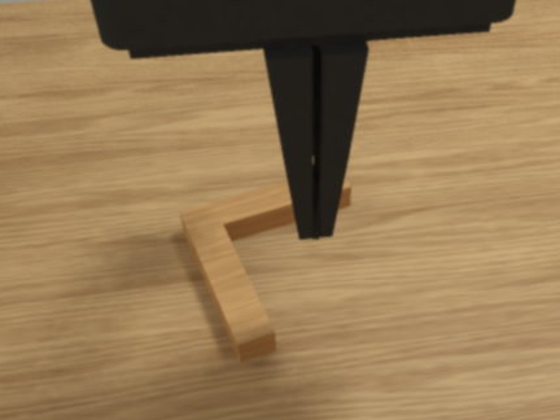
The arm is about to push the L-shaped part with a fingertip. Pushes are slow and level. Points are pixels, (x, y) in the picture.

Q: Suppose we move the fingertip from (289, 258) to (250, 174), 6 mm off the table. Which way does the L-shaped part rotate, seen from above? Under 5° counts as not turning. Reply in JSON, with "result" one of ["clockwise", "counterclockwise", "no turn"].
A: {"result": "counterclockwise"}
